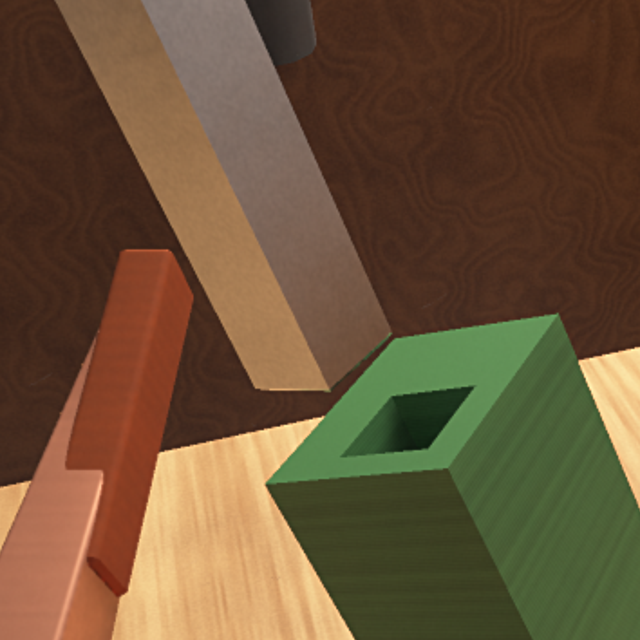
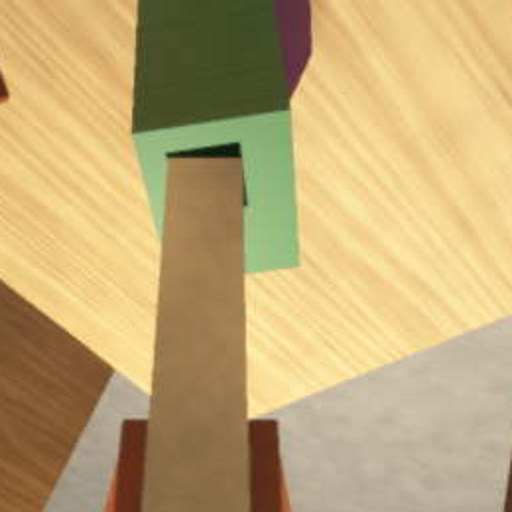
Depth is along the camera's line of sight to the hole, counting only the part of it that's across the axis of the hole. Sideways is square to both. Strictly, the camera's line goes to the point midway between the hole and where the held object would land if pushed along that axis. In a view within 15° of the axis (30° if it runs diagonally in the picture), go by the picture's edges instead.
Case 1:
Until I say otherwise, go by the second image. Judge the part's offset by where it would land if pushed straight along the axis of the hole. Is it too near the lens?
Yes

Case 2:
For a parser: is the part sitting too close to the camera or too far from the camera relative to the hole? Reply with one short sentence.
It is too close to the camera.

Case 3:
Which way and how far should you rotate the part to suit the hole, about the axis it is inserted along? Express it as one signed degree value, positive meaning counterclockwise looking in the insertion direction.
+8°

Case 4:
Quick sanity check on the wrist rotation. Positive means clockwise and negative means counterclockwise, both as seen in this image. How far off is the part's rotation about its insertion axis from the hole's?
8°

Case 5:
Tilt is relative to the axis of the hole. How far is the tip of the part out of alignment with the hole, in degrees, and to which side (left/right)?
3 degrees, right
